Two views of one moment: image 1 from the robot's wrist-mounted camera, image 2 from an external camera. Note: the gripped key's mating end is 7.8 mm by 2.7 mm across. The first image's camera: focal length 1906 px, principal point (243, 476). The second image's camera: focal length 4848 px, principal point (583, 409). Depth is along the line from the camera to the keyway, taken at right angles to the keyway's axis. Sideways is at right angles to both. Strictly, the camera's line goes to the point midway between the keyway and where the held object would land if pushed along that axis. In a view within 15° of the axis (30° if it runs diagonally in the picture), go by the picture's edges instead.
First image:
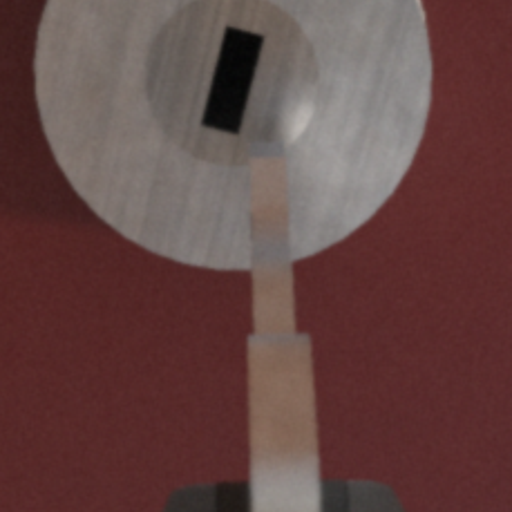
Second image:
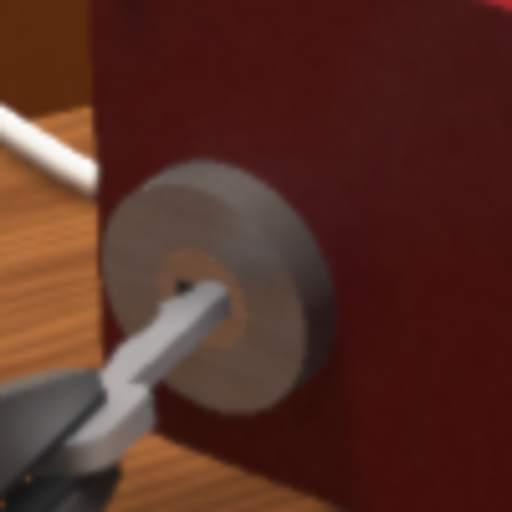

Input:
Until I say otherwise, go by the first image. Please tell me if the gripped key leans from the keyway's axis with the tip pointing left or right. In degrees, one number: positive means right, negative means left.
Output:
-3
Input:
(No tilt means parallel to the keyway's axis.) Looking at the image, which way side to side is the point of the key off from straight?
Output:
Left
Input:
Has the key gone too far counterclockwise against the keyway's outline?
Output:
Yes
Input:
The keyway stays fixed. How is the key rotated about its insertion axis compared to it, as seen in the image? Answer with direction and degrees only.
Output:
counterclockwise 15 degrees
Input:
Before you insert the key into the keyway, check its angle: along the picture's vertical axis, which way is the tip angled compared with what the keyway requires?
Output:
Up
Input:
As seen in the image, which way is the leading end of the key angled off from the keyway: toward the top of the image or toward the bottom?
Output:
top
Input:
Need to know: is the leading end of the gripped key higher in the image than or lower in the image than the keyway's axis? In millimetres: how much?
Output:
lower, 4.9 mm
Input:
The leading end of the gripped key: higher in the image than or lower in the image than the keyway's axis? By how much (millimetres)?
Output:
lower, 4.9 mm
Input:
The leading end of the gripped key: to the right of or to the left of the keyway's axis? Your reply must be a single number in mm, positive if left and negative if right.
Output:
-2.8
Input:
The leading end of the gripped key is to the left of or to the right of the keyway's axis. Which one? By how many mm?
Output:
right, 2.8 mm
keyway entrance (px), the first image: (232, 80)
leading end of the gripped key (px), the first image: (266, 154)
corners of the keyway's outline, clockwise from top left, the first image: (226, 25), (264, 35), (238, 135), (200, 125)
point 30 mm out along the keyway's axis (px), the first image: (207, 190)
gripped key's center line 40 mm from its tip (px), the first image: (281, 483)
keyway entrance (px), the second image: (202, 298)
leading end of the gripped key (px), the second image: (211, 292)
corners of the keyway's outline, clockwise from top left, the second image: (175, 278), (229, 297), (229, 319), (176, 299)
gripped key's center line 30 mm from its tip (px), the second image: (108, 387)
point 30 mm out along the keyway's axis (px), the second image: (50, 404)
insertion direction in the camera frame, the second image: [0.55, -0.44, 0.71]
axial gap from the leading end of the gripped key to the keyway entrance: 3.5 mm
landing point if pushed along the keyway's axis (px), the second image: (228, 280)
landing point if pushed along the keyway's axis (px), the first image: (267, 142)
